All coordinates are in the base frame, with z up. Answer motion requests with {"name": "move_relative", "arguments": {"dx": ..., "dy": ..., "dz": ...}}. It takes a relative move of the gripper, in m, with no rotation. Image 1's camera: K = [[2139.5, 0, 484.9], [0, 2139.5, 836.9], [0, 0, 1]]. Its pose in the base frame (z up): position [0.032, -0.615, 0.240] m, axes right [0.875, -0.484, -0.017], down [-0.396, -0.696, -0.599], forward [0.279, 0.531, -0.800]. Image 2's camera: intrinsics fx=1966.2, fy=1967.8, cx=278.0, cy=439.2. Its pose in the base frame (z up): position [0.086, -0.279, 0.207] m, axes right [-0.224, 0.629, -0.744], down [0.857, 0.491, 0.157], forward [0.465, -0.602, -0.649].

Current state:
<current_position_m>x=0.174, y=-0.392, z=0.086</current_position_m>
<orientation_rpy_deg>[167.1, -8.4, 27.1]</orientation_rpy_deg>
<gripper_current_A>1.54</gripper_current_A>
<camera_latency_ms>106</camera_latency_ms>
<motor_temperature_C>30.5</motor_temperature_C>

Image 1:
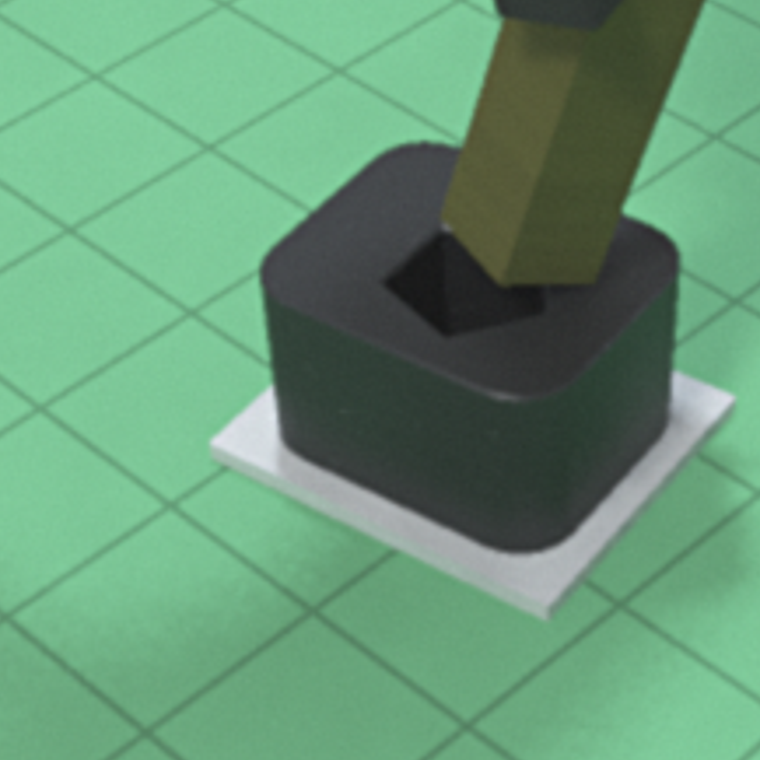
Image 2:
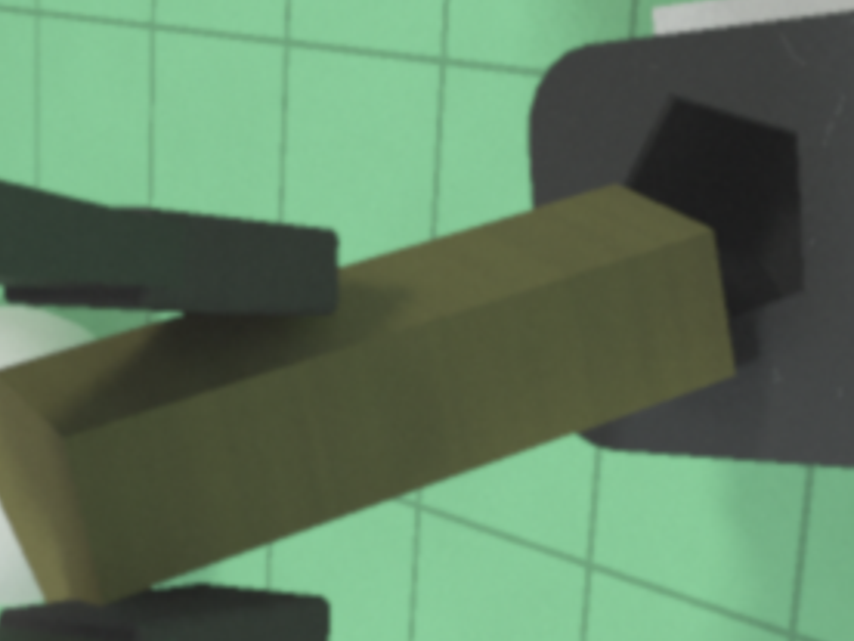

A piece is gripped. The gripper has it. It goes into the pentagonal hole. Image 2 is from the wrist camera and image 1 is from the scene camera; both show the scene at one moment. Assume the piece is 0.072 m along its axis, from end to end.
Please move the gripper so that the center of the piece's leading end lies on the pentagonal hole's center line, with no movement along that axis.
{"name": "move_relative", "arguments": {"dx": -0.009, "dy": 0.000, "dz": 0.000}}
